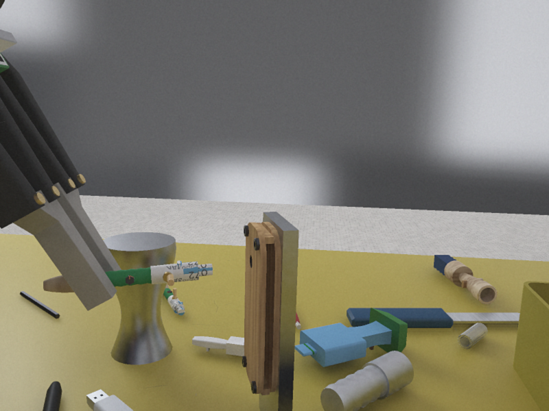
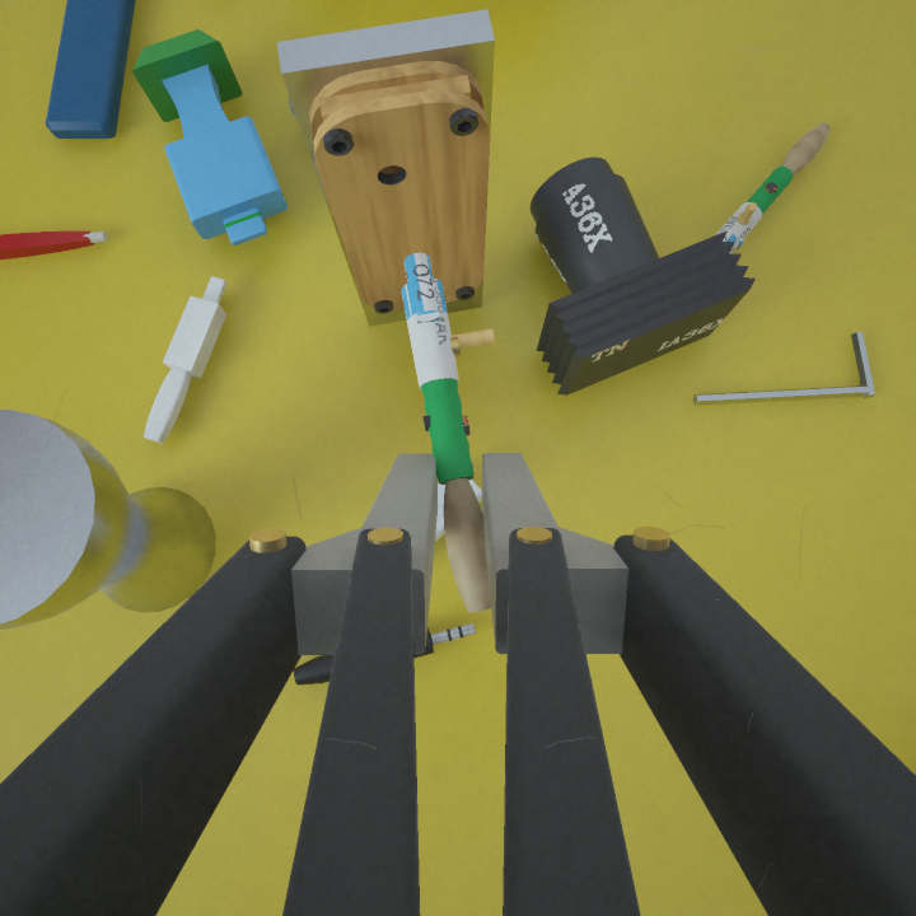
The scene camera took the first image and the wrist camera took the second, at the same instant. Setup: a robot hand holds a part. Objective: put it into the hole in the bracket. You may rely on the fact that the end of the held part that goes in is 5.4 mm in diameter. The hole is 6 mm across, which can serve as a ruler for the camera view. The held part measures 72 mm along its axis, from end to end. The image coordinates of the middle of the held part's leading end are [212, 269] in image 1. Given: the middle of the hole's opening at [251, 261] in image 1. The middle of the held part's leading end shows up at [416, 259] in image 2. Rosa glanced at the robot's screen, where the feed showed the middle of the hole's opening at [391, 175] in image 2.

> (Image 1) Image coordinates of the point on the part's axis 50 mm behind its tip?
[98, 280]
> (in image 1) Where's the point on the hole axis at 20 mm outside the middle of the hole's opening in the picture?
[208, 263]
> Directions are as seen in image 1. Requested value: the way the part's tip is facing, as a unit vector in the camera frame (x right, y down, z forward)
[0.97, -0.07, 0.23]
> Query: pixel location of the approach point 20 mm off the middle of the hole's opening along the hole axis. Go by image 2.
[407, 260]
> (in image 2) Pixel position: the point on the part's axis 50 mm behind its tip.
[459, 496]
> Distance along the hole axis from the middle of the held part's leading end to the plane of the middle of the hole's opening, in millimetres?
18.8 mm
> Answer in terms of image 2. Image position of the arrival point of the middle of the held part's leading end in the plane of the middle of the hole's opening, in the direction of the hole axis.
[402, 180]
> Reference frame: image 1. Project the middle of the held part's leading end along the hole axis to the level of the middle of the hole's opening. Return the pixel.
[251, 267]
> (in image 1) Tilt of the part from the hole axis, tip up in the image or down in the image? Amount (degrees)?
Up, 2.5°
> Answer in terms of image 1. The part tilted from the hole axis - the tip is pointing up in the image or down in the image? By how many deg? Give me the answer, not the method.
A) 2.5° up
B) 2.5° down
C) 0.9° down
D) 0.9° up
A
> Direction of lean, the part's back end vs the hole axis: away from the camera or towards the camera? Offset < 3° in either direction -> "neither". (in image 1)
neither
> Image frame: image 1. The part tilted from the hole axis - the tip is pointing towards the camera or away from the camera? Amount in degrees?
Towards, 0.8°
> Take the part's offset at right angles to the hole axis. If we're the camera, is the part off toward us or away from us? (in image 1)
toward us
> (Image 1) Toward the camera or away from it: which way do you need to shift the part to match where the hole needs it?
Away
